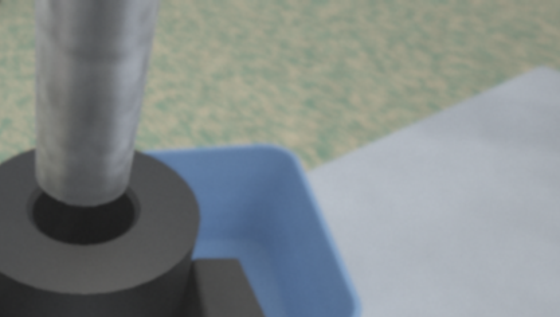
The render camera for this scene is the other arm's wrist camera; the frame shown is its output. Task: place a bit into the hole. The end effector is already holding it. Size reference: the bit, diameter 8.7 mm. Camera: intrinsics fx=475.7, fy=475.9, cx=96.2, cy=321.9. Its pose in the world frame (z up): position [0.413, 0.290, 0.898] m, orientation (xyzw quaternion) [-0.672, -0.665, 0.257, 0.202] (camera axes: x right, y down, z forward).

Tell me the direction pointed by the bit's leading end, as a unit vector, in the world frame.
[-0.01, -0.17, -0.98]
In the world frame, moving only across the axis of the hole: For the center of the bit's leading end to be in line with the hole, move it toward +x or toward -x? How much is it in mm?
+x, 0.3 mm
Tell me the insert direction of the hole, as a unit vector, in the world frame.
[0.00, -0.09, -1.00]
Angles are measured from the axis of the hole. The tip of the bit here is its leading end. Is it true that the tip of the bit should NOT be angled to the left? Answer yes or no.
yes
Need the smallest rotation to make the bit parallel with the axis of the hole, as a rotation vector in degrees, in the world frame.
[5, -1, 0]
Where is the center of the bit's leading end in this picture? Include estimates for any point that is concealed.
[81, 182]
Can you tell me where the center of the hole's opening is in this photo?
[83, 206]
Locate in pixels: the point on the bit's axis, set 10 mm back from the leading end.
[90, 76]
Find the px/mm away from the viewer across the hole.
6.5
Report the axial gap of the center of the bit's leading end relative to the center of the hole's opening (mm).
2.5 mm
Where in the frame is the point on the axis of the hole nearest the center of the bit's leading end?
[83, 184]
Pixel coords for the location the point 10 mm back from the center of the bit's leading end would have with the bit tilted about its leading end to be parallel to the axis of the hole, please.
[80, 75]
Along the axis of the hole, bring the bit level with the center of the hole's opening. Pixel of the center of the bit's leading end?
[81, 204]
